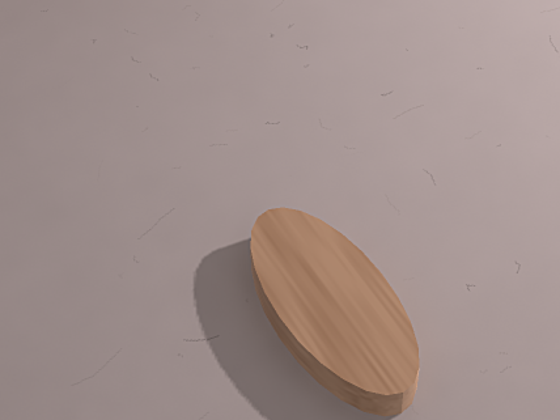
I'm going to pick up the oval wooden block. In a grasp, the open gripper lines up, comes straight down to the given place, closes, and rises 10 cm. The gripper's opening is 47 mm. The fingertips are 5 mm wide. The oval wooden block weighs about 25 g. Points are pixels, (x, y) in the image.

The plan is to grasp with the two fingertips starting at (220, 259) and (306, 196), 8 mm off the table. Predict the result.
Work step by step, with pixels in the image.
Way in: clear.
The fingers overlap it by 5 mm from their tips.
They meet a corner or a slope.
That's too steep for friction to hold.
Answer: It slips out as the fingers close.
